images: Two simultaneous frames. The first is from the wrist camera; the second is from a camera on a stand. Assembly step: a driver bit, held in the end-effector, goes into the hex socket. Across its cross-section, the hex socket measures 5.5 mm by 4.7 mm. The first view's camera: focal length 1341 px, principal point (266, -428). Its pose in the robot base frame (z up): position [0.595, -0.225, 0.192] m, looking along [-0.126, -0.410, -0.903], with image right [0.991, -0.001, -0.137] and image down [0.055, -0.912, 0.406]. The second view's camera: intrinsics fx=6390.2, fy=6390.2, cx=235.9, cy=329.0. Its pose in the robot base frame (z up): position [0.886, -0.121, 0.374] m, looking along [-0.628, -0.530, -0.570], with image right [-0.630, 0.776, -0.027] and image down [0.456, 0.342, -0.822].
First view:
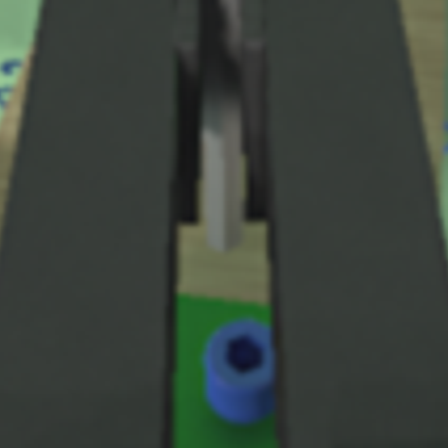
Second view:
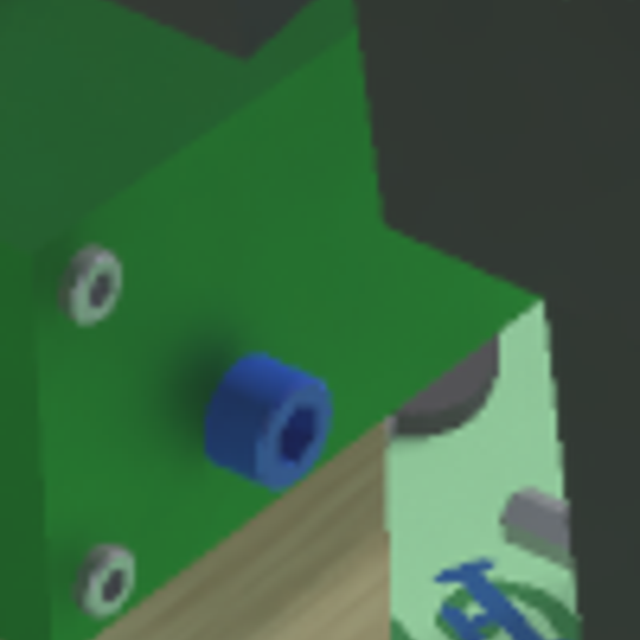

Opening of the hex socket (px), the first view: (244, 353)
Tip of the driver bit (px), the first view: (224, 236)
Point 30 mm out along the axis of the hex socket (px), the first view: (242, 172)
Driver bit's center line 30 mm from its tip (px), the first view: (220, 35)
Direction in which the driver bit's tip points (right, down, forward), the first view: [0.00, 0.91, 0.41]
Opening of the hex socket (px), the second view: (297, 435)
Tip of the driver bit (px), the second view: (514, 512)
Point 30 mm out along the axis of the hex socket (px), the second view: (611, 576)
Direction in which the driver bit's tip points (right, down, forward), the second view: [-0.78, -0.34, 0.53]
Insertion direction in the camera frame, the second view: [-0.78, -0.34, 0.53]
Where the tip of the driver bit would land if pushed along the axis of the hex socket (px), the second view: (315, 423)
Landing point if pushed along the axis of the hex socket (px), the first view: (226, 350)
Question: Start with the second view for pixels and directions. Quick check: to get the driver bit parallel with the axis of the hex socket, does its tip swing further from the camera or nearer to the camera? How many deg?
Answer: Unclear from this view: somewhere between 11° nearer and 18° further. I'd look again from closer, or from another side.
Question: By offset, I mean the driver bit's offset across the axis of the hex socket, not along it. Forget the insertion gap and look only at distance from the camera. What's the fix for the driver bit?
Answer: Move it toward the camera.
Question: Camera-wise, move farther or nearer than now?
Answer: Nearer
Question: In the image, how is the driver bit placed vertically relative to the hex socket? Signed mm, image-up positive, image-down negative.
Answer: +1.4 mm
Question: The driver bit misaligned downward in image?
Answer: No
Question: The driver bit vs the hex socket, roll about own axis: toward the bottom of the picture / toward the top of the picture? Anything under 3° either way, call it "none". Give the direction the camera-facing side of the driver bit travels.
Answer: Down
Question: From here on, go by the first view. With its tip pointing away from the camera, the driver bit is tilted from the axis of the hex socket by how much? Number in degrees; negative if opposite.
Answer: 0
